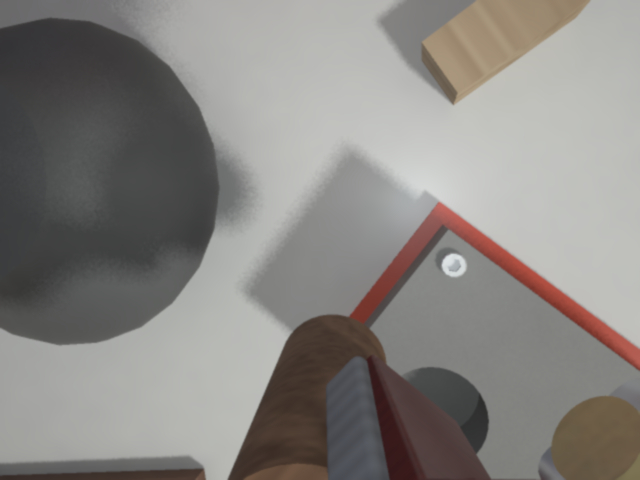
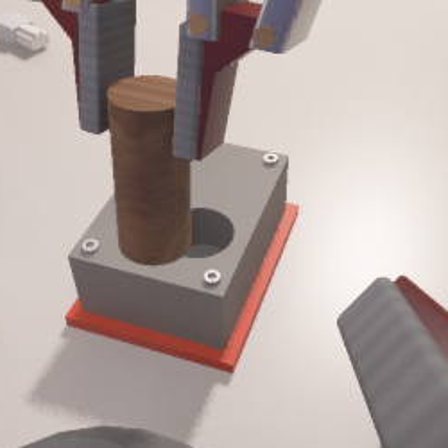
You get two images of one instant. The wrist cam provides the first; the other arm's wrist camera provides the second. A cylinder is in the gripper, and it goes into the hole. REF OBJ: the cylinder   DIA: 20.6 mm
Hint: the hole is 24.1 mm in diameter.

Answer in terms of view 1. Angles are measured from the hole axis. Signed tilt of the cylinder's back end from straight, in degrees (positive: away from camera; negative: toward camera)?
+4°
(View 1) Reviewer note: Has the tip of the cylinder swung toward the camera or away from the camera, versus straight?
The tip has swung 4° toward the camera.
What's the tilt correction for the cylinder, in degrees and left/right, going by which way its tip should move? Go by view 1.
7° right
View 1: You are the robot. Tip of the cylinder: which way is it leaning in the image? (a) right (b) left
b
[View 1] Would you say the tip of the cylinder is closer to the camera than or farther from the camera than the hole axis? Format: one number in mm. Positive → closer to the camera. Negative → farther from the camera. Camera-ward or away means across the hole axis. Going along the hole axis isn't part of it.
14.4
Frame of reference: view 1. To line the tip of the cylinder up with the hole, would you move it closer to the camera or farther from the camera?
Farther
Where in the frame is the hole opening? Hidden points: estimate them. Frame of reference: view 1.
[433, 418]
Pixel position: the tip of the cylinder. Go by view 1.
[333, 365]
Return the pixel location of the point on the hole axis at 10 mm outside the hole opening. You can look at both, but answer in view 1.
[434, 439]
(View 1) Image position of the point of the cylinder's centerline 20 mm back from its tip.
[325, 418]
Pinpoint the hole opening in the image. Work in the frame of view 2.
[198, 232]
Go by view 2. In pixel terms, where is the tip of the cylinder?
[154, 242]
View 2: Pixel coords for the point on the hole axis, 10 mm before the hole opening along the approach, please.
[196, 210]
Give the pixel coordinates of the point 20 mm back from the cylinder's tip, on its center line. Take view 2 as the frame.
[152, 184]
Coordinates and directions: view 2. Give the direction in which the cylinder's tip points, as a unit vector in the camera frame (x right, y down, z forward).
[-0.04, 0.81, 0.58]
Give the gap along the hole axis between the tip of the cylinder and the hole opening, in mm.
19.4
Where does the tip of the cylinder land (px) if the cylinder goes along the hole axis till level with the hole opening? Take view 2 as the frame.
[160, 287]
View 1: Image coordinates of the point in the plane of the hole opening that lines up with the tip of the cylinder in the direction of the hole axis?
[347, 338]
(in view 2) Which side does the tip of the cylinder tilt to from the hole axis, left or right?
Left
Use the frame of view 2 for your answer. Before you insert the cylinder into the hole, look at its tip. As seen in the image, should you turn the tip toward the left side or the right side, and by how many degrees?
The right side, 4 degrees
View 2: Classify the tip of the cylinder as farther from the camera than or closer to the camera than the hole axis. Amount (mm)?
22.5 mm closer
